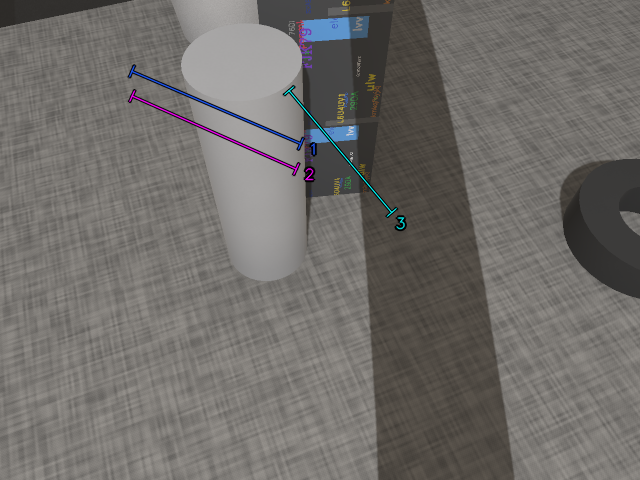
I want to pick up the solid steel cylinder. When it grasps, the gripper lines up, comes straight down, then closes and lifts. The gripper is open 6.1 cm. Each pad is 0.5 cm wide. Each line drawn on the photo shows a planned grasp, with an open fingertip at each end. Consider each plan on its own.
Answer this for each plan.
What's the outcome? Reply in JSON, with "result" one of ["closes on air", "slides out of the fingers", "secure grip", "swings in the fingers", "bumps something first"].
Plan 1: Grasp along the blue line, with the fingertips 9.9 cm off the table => {"result": "slides out of the fingers"}
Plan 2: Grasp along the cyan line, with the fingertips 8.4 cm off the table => {"result": "bumps something first"}
